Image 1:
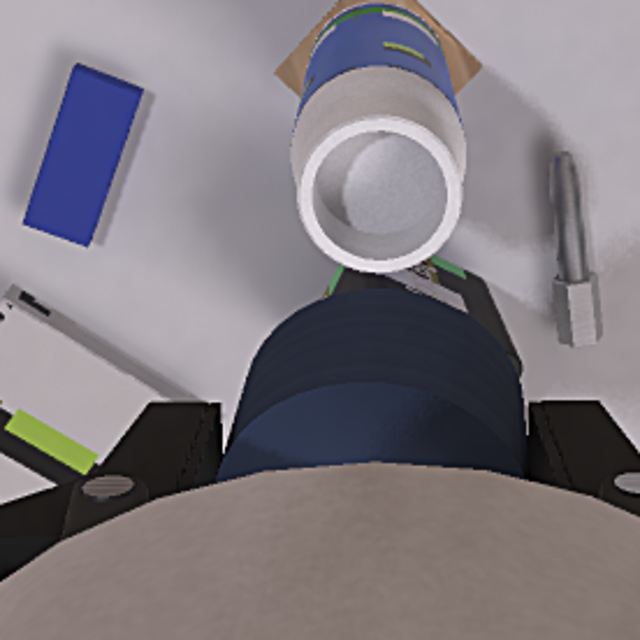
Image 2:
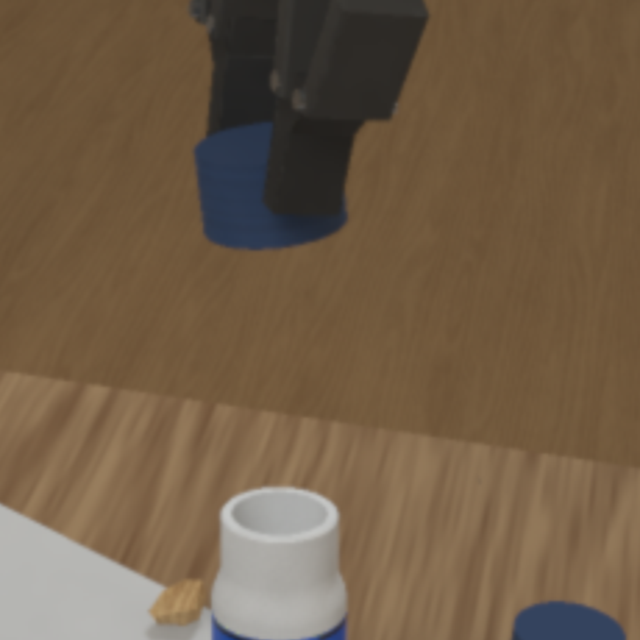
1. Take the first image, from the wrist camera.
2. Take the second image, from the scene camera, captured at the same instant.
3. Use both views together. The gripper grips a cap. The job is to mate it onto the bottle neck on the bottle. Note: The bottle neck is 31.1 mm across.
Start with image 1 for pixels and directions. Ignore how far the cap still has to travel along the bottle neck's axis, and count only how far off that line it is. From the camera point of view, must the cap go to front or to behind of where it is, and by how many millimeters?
To front, 1.4 mm
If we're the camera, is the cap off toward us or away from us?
away from us
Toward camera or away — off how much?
1.4 mm away from the camera.
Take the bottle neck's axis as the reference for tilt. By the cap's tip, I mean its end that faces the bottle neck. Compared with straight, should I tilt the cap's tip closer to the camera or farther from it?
Farther from the camera.
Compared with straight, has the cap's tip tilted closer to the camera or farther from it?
Closer to the camera.
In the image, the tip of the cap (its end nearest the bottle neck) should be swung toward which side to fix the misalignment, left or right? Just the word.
left
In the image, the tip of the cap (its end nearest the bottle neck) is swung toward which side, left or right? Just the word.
right
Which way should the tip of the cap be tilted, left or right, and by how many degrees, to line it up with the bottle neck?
Left, 4 degrees
